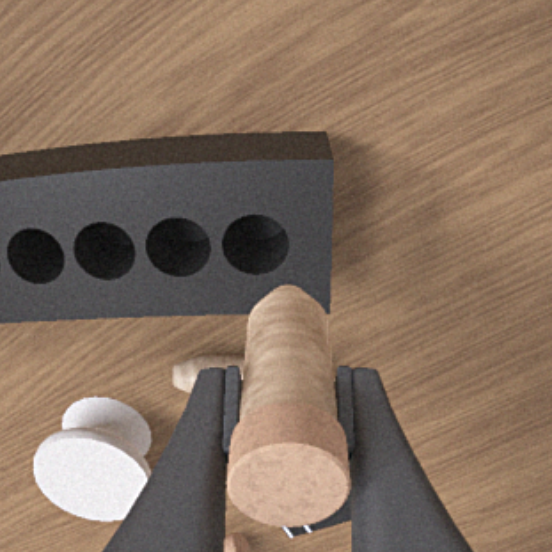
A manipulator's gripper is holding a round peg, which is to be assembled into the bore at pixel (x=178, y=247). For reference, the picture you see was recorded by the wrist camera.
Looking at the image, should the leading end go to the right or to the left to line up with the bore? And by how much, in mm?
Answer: 29.1 mm left
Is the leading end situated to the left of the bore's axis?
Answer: No
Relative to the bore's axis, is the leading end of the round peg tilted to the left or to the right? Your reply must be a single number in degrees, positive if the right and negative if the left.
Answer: 0
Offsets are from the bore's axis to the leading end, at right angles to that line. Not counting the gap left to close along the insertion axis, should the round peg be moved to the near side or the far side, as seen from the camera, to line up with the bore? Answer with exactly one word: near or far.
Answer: far
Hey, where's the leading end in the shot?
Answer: [288, 302]
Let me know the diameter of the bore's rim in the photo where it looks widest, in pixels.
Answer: 66
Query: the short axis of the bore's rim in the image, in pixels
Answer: 59
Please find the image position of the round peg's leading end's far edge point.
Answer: [283, 318]
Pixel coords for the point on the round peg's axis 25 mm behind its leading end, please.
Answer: [288, 371]
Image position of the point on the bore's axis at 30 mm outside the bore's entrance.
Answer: [159, 299]
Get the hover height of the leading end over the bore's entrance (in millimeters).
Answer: 44.2
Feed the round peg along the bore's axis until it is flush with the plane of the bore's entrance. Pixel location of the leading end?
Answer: [287, 222]
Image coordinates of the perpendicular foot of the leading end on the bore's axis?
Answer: [149, 331]
